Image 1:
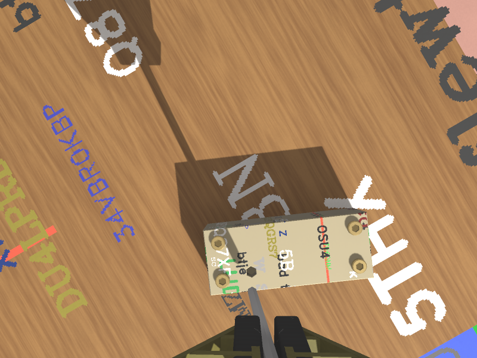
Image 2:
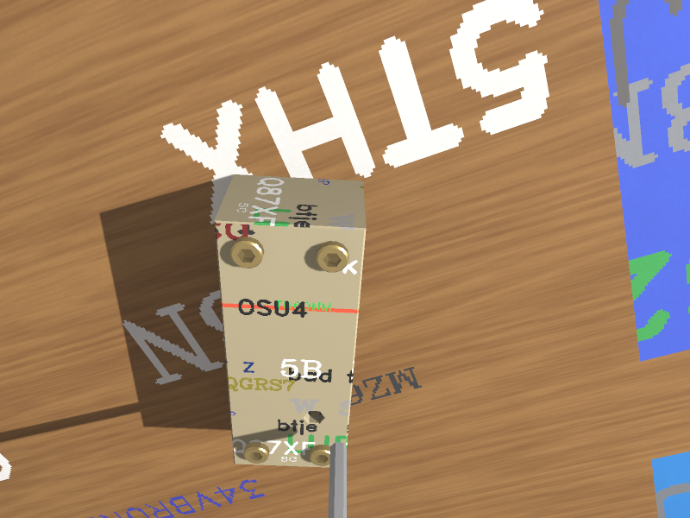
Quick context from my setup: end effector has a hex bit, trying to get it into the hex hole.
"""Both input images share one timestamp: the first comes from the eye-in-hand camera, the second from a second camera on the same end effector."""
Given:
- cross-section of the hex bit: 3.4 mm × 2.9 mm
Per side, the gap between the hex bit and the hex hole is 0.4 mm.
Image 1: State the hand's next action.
Tilt the hex bit's back end 4 deg left, pivoting on its tip. Twist it 7 deg counterclockwise, as seen from its back end. Shift the hex bit 5.4 mm toward the camera. Then guide it straight in.
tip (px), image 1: [252, 290]
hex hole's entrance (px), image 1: [251, 271]
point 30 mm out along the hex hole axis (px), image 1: [252, 296]
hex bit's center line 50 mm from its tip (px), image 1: [269, 352]
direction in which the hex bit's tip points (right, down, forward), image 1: [-0.05, 0.00, 1.00]
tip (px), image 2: [338, 446]
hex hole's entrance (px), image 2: [314, 417]
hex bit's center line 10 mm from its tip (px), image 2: [337, 488]
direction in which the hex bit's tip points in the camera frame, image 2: [0.00, -0.48, 0.88]
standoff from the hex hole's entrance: 7.0 mm
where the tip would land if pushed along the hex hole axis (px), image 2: [338, 420]
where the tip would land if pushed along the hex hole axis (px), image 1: [251, 285]
